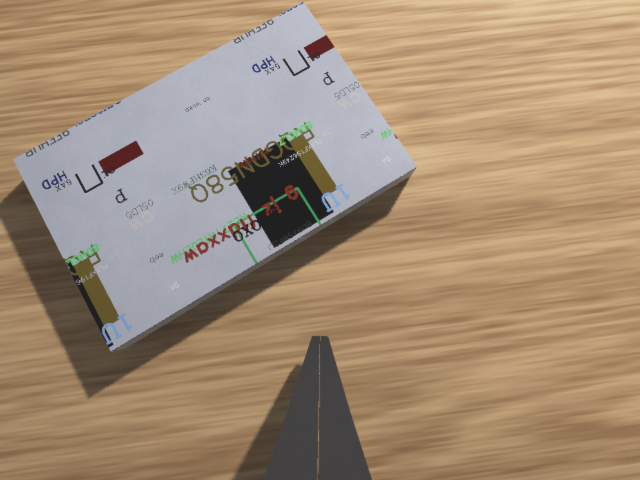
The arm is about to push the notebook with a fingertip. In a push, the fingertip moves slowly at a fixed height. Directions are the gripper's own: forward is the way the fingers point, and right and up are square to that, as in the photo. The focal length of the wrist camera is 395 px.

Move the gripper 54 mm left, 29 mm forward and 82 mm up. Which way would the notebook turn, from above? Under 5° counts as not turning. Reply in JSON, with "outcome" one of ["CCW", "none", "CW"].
{"outcome": "none"}

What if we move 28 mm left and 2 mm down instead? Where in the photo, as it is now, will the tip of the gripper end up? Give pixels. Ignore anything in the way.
[254, 343]

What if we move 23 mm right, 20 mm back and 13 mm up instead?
[381, 331]
